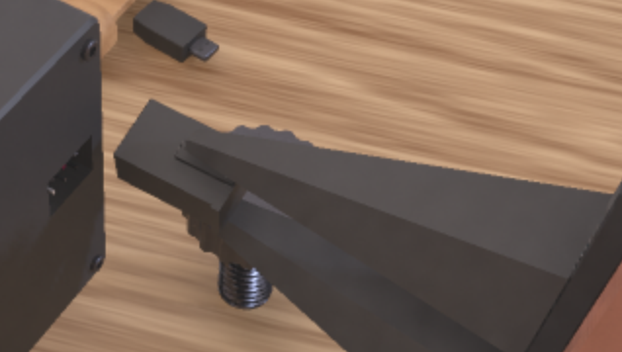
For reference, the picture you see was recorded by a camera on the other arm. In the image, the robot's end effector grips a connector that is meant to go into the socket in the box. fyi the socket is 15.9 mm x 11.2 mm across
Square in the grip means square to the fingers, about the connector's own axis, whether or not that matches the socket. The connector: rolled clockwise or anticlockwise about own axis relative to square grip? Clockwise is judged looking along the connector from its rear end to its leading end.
anticlockwise
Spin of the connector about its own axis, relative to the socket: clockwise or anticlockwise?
anticlockwise
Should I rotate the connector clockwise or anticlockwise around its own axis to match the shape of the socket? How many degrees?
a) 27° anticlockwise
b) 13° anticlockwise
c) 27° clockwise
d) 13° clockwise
d
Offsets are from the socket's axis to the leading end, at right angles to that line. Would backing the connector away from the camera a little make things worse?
Yes
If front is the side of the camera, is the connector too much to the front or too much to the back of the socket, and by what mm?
Too much to the back, 10.8 mm.
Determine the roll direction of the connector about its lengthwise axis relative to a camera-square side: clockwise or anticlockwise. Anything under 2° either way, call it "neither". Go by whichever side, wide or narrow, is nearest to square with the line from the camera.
clockwise
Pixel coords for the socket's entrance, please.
(70, 176)
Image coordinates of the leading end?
(133, 138)
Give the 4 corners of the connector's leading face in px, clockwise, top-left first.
(150, 97), (153, 123), (116, 177), (112, 153)
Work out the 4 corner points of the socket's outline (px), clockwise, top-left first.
(91, 135), (92, 169), (50, 217), (47, 183)
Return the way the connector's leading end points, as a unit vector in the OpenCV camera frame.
[-0.85, -0.47, 0.25]
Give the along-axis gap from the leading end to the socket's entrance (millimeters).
4.5 mm
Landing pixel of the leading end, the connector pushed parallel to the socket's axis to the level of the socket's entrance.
(116, 129)
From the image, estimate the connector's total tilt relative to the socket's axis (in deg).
4°
